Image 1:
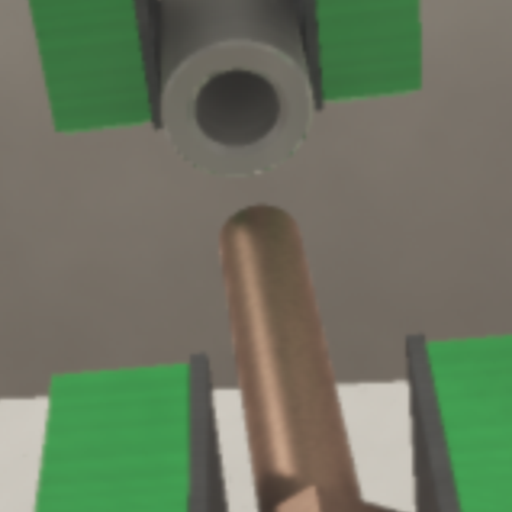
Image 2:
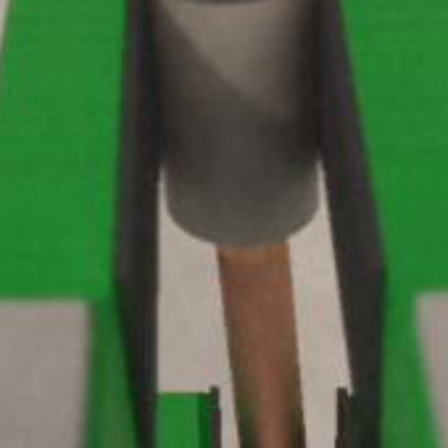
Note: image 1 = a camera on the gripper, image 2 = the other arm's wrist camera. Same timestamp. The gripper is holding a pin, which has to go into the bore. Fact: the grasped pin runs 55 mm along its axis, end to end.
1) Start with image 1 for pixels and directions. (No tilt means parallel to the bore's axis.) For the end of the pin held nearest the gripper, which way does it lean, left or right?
right
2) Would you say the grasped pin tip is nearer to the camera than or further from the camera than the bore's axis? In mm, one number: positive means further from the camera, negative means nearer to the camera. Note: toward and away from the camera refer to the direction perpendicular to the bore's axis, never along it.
+7.6
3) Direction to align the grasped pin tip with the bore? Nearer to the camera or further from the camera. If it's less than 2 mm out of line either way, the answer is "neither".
Nearer
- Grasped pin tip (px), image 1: x=259, y=240
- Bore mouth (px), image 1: x=237, y=112
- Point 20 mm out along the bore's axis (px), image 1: x=248, y=218
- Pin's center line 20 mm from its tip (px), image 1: x=284, y=368
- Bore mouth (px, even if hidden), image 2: x=241, y=197
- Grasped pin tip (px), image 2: x=251, y=237
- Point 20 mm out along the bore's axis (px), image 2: x=250, y=354
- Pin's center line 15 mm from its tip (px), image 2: x=262, y=345
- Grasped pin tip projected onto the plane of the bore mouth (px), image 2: x=246, y=147
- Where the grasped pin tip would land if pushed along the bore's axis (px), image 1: x=252, y=179
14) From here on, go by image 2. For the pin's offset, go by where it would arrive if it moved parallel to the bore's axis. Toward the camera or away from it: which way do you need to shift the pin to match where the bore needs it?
Toward
